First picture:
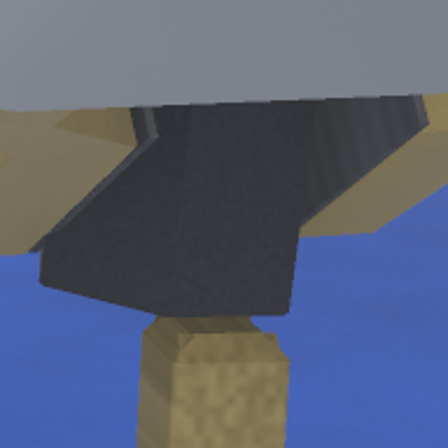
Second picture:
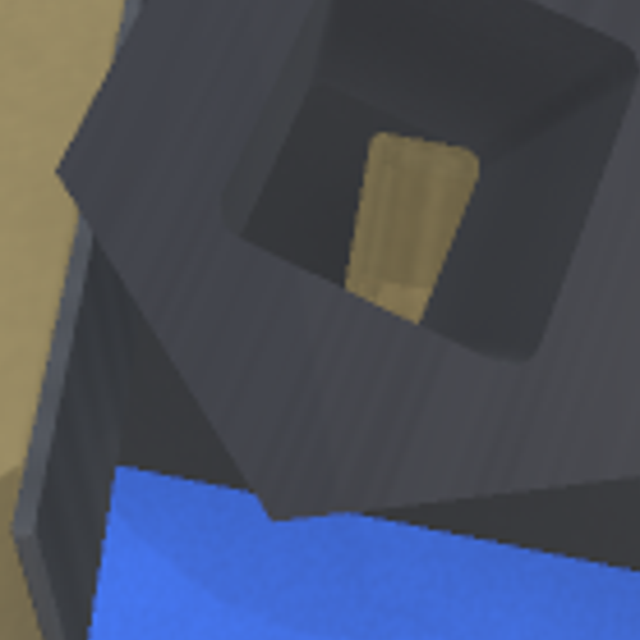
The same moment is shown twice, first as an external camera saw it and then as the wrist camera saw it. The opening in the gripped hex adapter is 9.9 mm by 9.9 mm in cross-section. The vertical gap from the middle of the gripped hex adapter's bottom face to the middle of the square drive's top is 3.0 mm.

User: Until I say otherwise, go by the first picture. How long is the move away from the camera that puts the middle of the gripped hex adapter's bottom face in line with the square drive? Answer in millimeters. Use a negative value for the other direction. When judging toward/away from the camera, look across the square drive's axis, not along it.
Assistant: +1.1

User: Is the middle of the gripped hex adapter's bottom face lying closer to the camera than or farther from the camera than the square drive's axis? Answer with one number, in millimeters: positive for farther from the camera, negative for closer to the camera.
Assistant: -1.1

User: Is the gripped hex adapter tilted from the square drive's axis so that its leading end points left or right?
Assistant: Left

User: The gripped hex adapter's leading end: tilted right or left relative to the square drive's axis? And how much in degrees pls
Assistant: Left, 4°

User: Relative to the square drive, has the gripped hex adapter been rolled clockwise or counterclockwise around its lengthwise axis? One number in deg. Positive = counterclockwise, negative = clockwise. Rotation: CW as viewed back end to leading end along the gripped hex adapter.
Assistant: -14

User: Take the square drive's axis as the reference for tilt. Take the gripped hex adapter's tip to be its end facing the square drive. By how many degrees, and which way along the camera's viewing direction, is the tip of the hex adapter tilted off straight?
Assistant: 2° toward the camera

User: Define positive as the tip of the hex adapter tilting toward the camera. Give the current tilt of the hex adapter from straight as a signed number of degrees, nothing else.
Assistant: 2
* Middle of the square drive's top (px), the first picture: (216, 322)
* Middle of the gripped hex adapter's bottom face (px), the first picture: (160, 284)
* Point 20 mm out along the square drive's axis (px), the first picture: (230, 71)
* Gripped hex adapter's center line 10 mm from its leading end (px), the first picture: (176, 159)
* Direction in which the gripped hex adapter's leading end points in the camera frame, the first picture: [-0.11, 0.99, 0.11]
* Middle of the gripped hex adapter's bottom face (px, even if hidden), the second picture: (360, 207)
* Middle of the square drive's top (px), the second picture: (444, 233)
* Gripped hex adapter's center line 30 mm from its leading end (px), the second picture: (426, 143)
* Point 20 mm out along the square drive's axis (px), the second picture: (471, 204)
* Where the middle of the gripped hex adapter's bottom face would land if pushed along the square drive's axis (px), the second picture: (360, 211)
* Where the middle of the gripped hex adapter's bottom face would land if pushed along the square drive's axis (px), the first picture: (158, 322)

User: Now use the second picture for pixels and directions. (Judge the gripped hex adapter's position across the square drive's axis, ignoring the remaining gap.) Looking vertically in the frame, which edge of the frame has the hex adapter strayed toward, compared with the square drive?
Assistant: The top edge

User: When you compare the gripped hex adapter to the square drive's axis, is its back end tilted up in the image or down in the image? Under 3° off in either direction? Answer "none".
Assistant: none

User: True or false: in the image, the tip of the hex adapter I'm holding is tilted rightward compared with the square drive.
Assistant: False

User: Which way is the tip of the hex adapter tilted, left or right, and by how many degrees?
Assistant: Left, 4 degrees
